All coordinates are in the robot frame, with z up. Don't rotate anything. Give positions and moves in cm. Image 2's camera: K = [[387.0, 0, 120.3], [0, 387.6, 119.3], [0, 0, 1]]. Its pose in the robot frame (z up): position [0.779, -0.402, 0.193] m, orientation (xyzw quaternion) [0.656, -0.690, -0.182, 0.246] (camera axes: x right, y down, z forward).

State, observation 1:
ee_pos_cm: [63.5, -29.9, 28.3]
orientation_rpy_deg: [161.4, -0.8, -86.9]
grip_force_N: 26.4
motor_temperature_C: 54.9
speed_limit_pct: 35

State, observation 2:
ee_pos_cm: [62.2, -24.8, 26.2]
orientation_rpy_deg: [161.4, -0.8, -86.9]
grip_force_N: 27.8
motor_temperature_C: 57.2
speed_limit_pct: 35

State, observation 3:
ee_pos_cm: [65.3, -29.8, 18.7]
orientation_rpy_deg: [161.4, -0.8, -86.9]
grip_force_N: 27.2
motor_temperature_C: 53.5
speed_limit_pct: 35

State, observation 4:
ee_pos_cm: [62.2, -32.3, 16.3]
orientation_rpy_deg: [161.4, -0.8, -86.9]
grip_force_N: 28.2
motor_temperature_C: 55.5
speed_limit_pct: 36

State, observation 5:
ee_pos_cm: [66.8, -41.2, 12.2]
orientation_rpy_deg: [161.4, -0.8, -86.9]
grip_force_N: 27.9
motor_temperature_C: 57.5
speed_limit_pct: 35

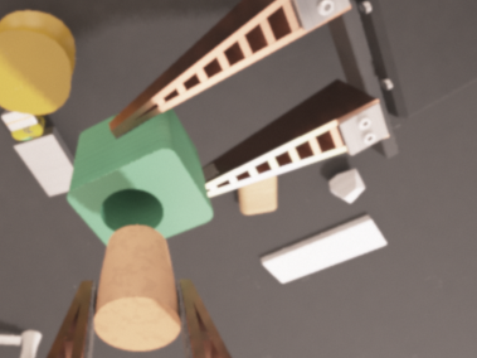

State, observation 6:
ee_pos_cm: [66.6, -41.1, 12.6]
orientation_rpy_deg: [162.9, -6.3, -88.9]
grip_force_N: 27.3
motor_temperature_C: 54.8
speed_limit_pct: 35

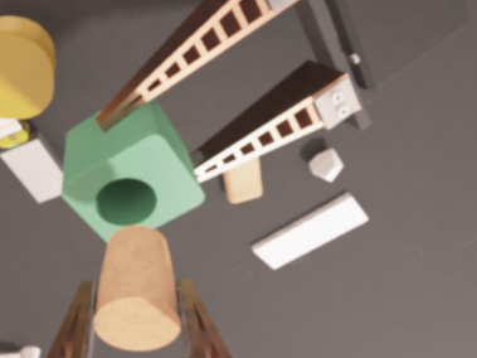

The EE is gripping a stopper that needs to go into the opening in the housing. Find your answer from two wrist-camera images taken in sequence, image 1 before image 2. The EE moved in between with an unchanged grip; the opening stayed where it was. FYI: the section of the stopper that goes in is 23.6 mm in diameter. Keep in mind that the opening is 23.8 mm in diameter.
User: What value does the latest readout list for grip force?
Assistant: 27.3 N

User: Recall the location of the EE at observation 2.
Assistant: [62.2, -24.8, 26.2]
